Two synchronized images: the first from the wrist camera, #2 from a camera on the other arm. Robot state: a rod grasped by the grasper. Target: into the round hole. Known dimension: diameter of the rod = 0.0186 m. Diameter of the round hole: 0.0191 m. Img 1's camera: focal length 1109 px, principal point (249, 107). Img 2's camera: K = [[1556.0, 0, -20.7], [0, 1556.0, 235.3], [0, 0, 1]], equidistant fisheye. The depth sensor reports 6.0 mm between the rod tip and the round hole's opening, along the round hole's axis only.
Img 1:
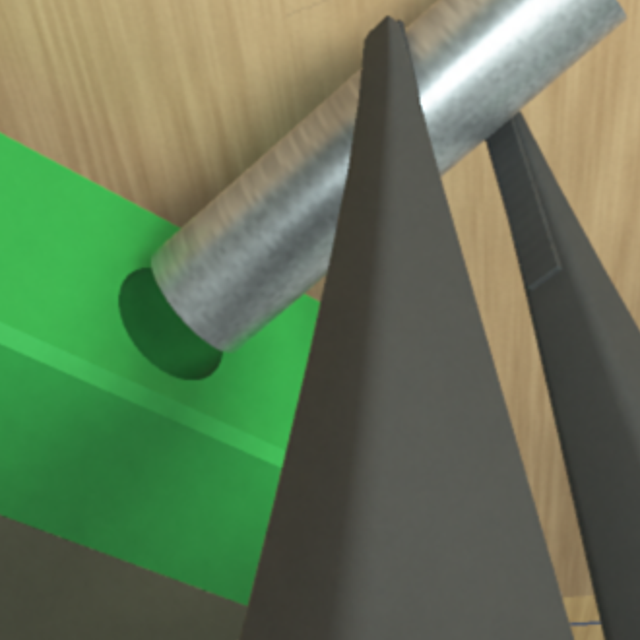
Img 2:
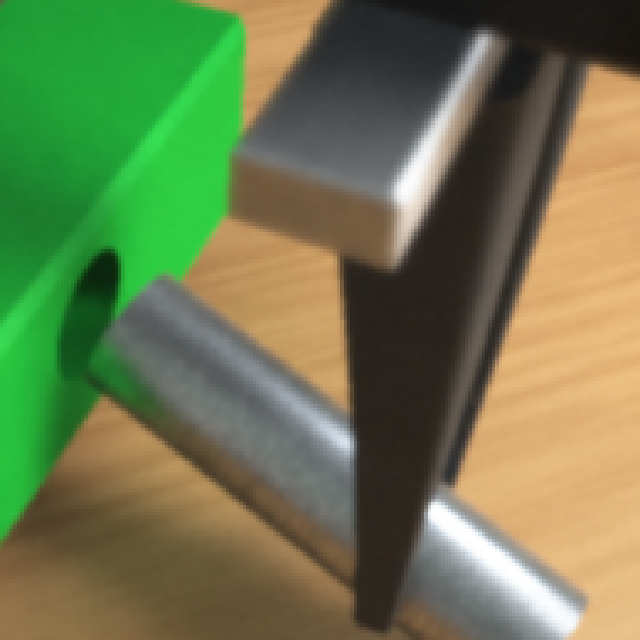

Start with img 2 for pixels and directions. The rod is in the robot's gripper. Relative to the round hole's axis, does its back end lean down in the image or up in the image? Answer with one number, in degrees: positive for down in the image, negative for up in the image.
17.8
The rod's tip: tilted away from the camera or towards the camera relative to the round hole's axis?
towards
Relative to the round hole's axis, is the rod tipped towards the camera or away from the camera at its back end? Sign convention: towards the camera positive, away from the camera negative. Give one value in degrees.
-4.3
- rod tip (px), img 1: (196, 300)
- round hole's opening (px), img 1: (172, 322)
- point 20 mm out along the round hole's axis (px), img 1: (256, 247)
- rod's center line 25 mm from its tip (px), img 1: (323, 189)
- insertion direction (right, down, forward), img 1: [-0.62, 0.61, 0.48]
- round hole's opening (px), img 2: (89, 314)
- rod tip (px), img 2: (128, 328)
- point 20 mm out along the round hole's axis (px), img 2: (223, 361)
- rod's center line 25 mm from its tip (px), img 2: (273, 440)
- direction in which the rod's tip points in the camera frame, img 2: [-0.74, -0.58, 0.34]
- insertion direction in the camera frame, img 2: [-0.86, -0.30, 0.41]
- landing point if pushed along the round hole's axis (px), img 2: (89, 314)
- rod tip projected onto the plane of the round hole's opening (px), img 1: (172, 322)
